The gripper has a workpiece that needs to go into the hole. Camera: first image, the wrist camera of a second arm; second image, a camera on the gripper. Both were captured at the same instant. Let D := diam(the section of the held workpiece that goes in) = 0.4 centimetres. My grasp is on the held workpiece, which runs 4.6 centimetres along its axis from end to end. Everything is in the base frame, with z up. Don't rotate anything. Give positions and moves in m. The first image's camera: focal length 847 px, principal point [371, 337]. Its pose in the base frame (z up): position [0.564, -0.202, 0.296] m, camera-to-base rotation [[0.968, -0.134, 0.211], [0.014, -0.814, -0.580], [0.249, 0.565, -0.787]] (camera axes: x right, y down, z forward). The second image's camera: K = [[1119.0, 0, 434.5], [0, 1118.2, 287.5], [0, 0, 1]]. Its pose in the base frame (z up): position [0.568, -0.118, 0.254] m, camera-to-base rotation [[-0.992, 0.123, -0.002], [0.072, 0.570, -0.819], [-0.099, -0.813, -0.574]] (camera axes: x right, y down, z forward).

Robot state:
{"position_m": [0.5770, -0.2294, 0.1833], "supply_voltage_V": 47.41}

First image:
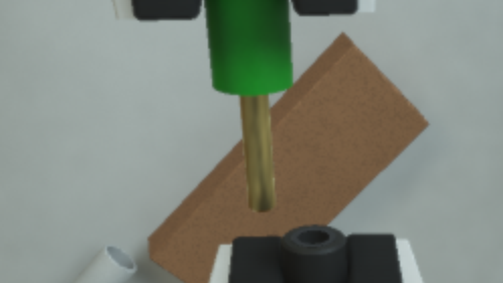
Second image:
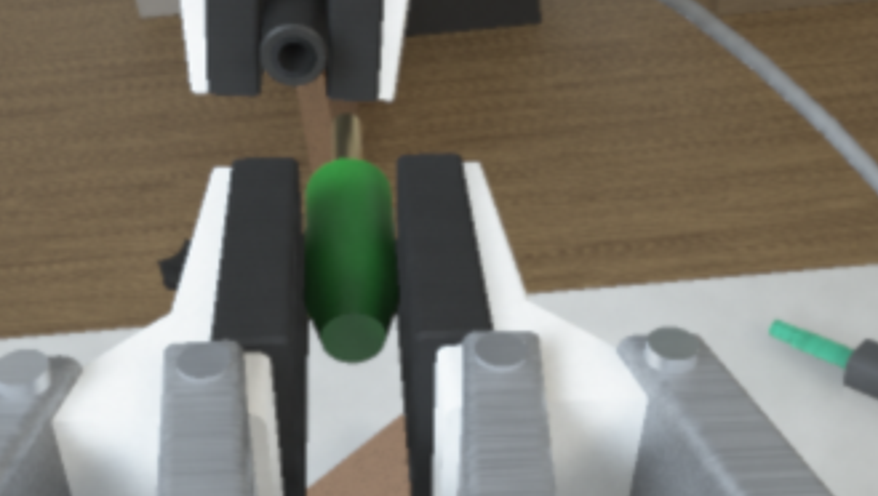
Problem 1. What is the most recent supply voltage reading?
47.41 V

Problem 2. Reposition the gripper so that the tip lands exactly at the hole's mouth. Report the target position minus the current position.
[0.0055, 0.0003, 0.0107]
